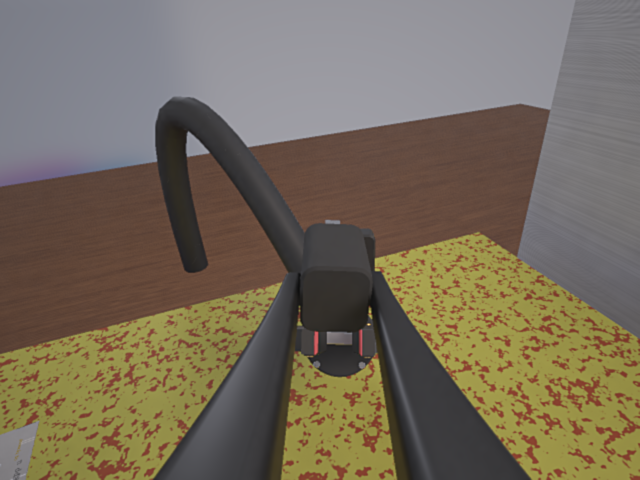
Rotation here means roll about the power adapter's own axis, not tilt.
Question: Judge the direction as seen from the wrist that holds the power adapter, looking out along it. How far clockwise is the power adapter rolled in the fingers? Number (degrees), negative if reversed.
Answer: 5
